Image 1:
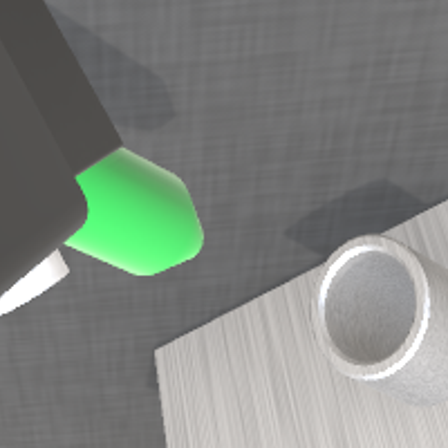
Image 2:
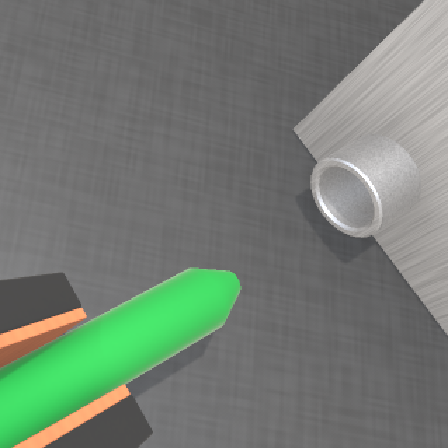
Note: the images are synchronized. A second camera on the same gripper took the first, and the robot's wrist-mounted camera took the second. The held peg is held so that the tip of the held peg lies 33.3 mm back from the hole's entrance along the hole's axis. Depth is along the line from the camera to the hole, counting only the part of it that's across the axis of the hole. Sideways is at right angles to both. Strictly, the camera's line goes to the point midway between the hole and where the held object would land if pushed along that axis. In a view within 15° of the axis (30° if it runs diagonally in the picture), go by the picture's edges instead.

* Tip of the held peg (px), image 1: (187, 239)
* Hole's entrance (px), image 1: (365, 303)
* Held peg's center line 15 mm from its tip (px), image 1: (102, 198)
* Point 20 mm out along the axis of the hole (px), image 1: (268, 252)
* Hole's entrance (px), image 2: (343, 198)
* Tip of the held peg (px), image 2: (231, 282)
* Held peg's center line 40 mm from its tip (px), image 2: (38, 390)
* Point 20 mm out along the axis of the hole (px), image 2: (273, 244)
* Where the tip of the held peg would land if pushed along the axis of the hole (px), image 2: (355, 201)
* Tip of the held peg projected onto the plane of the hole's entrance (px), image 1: (360, 327)
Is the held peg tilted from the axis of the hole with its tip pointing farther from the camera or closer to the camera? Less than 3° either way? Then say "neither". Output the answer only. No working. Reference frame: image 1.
Farther
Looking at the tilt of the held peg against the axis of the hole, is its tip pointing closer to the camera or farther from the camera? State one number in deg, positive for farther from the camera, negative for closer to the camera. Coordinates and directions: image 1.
5
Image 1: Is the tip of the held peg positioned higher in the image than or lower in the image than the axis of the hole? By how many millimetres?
Lower, 2.9 mm
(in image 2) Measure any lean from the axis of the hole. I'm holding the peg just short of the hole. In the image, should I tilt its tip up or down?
Up
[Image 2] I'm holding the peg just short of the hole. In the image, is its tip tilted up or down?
Down
